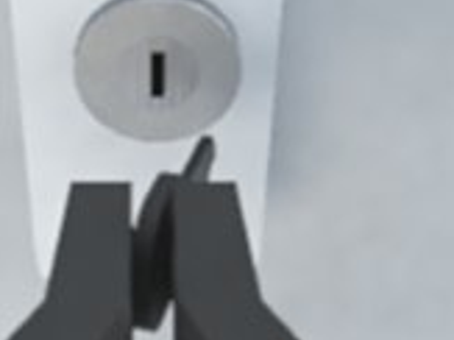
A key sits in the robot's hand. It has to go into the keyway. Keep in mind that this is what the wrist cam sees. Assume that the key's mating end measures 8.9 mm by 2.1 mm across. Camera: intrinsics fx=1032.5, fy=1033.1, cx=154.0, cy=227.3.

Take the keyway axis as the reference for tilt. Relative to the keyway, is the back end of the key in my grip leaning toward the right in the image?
No

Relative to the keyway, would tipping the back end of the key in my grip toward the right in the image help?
Yes

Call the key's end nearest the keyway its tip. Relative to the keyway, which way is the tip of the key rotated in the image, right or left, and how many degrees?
Right, 15 degrees

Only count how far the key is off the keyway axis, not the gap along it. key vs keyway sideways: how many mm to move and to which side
8.6 mm, left

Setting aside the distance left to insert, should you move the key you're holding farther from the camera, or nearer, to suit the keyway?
Nearer

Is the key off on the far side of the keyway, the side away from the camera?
Yes

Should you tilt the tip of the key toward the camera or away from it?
toward

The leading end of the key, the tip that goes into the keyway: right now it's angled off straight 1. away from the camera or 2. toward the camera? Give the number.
1
